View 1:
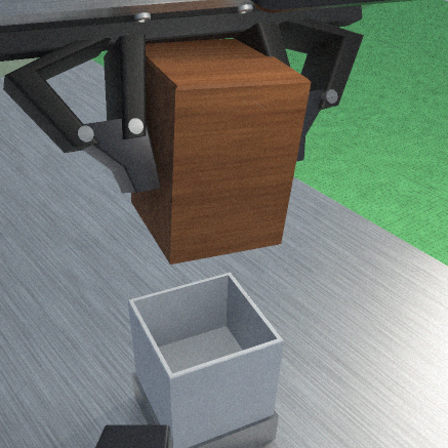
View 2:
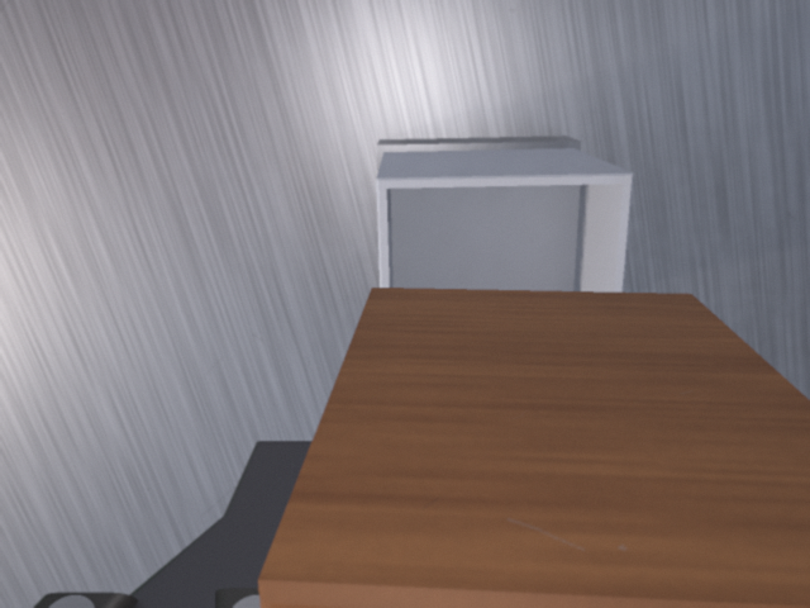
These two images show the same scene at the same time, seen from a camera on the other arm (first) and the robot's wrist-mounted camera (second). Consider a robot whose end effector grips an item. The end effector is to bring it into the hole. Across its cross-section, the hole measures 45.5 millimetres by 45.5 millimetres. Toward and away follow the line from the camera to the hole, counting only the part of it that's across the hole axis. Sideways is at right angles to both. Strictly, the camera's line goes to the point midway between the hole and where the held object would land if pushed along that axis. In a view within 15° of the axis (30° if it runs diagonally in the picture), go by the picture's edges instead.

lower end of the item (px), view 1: [203, 224]
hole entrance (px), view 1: [203, 319]
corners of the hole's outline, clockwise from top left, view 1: [133, 301], [228, 275], [277, 338], [172, 373]
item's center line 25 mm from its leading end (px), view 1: [208, 162]
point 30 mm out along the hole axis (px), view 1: [203, 261]
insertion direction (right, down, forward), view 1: [-0.03, 0.74, 0.67]
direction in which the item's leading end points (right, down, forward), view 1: [-0.10, 0.76, 0.64]
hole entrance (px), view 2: [501, 298]
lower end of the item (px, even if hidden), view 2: [520, 428]
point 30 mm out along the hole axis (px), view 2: [527, 356]
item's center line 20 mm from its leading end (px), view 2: [536, 511]
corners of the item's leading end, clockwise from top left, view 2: [378, 291], [682, 297], [647, 551], [381, 539]
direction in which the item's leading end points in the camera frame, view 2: [0.07, -0.32, 0.95]
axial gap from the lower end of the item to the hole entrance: 42.4 mm
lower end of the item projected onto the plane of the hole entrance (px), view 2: [486, 326]
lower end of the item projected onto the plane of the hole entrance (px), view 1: [203, 308]

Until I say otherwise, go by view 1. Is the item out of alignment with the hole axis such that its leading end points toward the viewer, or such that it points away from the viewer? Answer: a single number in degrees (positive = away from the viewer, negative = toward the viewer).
-1.5

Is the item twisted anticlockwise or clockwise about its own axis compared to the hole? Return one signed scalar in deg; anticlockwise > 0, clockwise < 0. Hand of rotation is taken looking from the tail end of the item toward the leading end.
-1.1

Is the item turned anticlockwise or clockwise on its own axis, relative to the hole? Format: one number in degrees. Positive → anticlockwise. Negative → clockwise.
-1.1

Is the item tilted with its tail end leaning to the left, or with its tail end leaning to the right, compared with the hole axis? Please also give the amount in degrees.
3.6° right

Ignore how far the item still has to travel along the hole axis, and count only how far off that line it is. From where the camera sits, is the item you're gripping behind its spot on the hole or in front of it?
Behind

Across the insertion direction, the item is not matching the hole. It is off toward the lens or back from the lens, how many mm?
Back from the lens, 6.7 mm.

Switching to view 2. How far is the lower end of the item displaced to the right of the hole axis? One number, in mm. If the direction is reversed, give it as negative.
-4.9

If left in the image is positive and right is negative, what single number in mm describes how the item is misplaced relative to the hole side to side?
+4.9 mm
